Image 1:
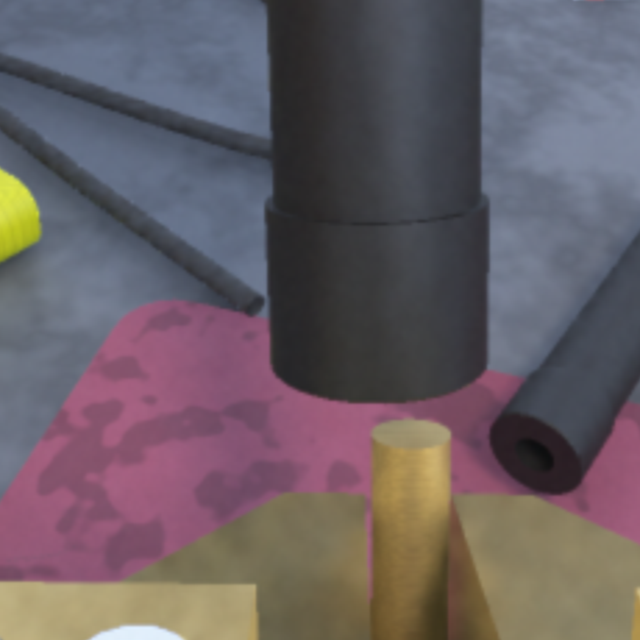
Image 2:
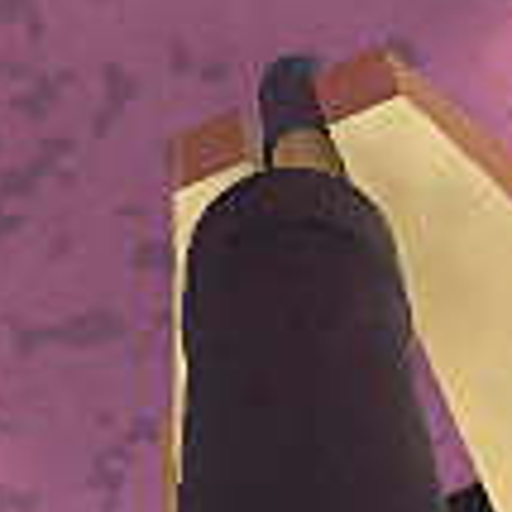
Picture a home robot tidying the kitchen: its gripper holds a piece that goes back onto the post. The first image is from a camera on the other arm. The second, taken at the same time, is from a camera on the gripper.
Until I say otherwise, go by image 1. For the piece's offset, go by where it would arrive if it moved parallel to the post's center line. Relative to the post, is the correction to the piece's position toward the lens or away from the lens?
Away from the lens

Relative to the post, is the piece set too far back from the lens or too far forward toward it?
Too far forward toward the lens, 1.1 mm.

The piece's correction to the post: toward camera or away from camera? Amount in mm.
Away from camera, 1.1 mm.

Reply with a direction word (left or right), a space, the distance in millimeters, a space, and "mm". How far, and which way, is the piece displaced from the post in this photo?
left 2.5 mm

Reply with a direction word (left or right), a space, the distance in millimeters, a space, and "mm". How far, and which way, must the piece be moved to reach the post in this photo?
right 2.5 mm

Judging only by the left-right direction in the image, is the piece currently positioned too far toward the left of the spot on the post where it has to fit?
Yes

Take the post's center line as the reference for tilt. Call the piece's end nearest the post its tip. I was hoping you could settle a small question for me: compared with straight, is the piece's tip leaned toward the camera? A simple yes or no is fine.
No

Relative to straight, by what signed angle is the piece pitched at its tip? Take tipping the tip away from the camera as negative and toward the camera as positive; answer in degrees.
-3°
